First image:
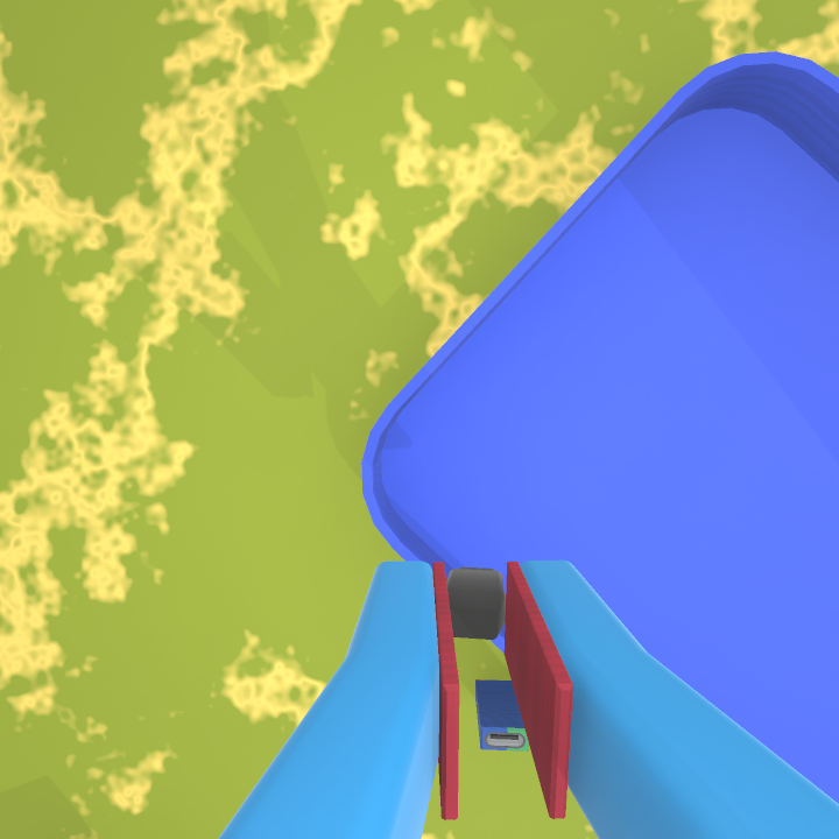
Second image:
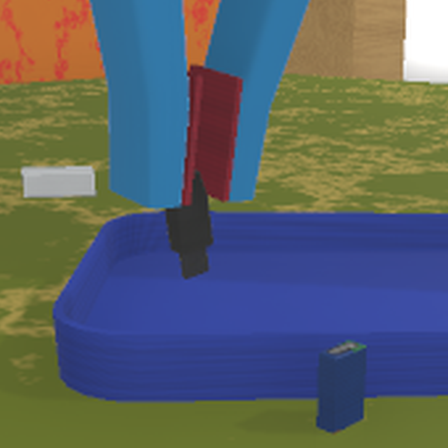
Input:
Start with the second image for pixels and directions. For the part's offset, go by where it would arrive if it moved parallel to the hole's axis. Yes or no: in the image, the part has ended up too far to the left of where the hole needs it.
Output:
Yes
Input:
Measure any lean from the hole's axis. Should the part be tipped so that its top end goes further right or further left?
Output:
right
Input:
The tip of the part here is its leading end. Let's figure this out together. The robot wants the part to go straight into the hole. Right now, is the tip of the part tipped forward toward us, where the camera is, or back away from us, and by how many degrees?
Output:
Back away from us, 2 degrees.
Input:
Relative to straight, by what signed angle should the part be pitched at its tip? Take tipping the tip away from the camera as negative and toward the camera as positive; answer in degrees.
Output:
+2°
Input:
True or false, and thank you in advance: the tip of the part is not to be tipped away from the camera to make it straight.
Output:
True
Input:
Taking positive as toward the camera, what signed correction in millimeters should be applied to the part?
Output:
+25.1 mm
